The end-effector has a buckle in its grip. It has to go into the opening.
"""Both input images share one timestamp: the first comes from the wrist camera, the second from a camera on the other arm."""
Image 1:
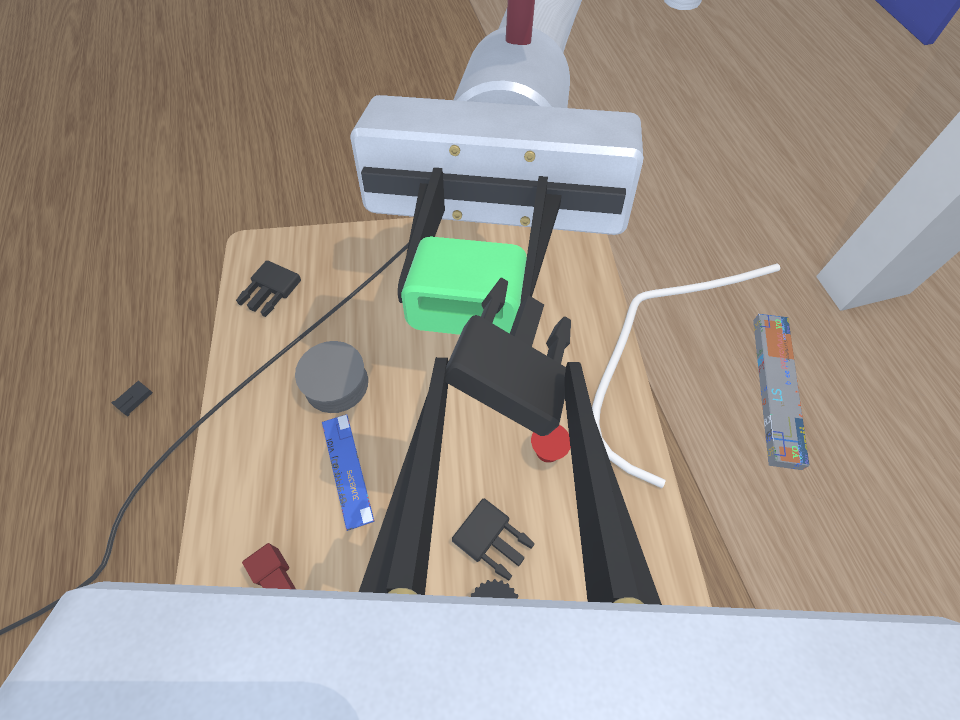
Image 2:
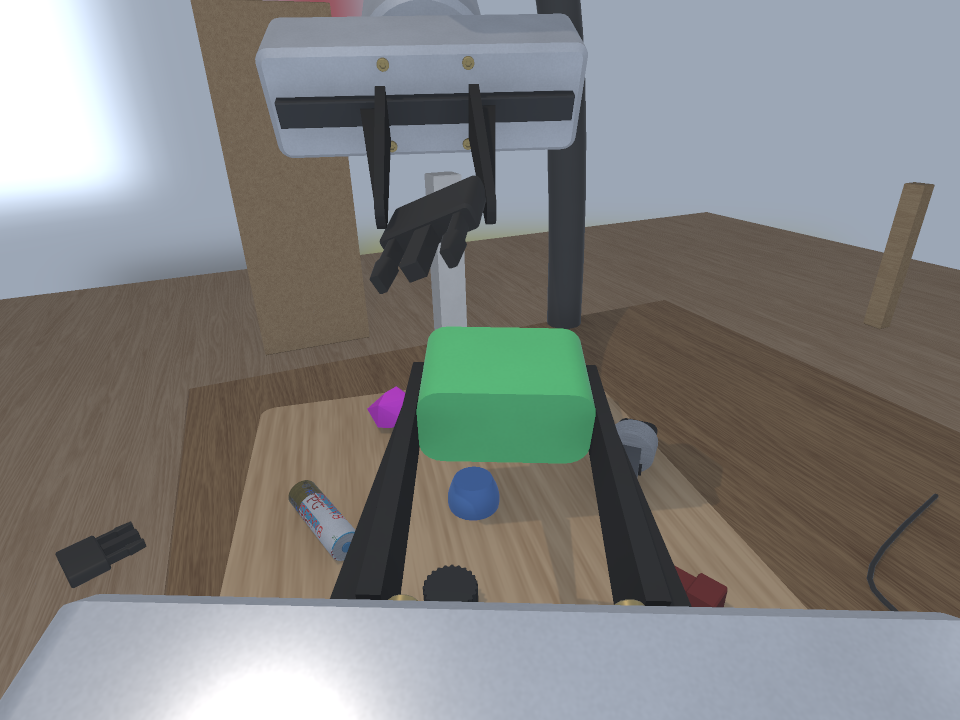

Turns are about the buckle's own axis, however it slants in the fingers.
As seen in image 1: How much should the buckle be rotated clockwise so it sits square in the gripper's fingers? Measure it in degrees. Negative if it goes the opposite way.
-27
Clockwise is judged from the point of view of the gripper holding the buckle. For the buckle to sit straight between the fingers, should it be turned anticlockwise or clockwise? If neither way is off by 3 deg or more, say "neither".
anticlockwise
